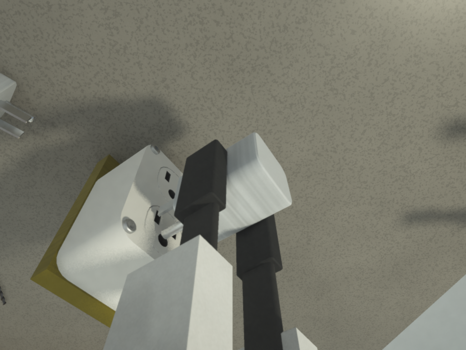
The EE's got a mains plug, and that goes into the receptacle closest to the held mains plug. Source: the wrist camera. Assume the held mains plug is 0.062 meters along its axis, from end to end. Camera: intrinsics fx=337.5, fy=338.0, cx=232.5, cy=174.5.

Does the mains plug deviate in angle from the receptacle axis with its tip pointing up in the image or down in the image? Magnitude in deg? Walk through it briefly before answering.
Tip at (165, 226)
50 mm back along its center line: (250, 179)
If it were straight, that would be at (249, 178)
The difference has a component of 1.2 px down in the image
At about 2.22 px/mm, that's 1.2 / 2.22 = 0.5 mm
Its back end leans asin(0.5 / 50) = 1° that way, so its tip points up in the image
So: Up, 1 degree
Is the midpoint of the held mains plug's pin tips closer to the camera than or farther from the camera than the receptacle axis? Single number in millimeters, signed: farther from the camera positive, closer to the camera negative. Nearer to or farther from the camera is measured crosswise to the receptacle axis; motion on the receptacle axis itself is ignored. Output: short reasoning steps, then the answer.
Tip at (165, 226), receptacle at (164, 231)
Gap along the axis ≈ 3.3 mm
Pushed straight in, it lands at (160, 229)
Its miss has a component of 2.5 px closer to the camera
Scale that way ≈ 1.12 px/mm
Offset = 2.5 / 1.12 = 2.2 mm
So: -2.2
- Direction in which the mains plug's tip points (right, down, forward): [-0.83, 0.47, 0.30]
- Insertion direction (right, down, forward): [-0.82, 0.48, 0.31]
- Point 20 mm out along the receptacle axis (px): (195, 214)
